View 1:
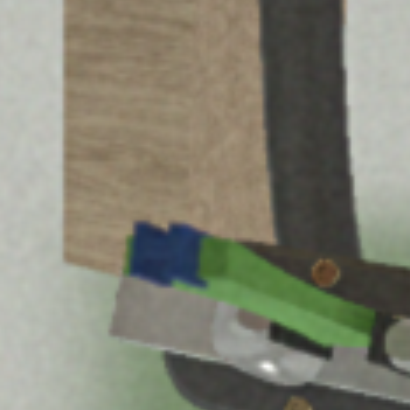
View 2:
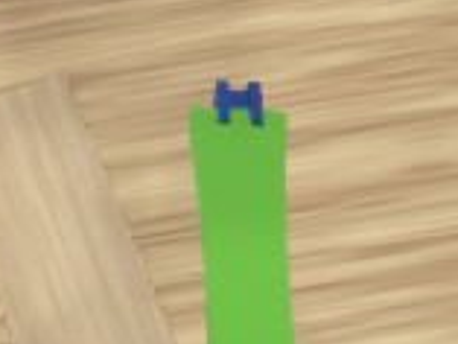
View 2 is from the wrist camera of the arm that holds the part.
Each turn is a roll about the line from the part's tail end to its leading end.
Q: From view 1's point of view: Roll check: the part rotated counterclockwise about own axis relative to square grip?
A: Yes
